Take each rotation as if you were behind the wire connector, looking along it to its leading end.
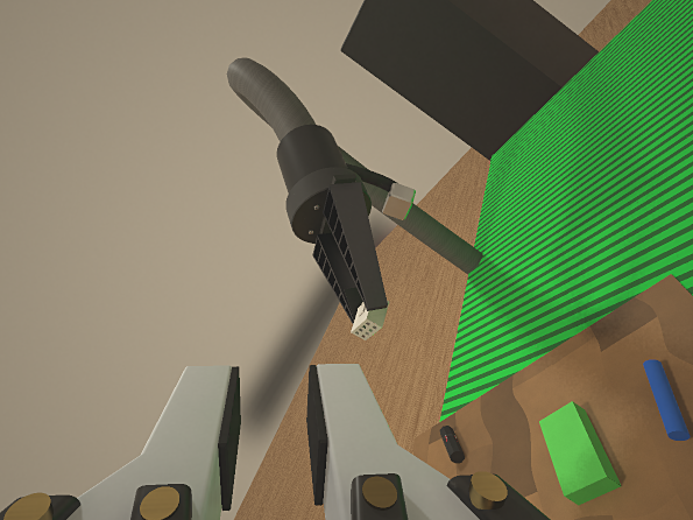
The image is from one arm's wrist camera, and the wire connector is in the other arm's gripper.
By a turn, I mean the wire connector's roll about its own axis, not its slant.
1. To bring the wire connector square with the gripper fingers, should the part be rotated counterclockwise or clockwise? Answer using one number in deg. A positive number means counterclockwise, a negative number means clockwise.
-13

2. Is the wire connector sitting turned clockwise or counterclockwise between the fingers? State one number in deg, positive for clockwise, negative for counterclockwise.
-13
